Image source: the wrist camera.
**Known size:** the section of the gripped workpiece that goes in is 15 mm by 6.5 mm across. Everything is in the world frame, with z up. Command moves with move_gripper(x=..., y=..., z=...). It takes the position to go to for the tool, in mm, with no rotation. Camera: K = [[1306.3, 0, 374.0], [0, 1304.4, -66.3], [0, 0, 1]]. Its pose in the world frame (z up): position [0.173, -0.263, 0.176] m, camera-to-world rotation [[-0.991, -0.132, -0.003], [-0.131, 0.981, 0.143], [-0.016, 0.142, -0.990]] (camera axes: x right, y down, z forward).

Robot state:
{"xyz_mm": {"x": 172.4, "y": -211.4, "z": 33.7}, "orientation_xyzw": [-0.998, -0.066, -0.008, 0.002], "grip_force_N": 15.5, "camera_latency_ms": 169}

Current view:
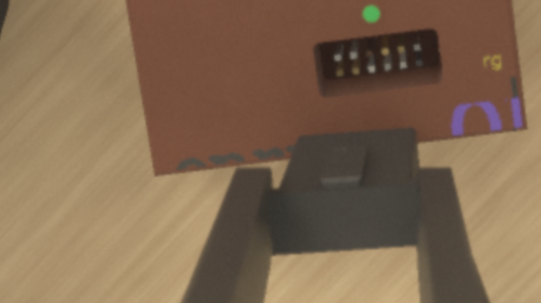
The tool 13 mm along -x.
move_gripper(x=159.4, y=-211.4, z=33.7)
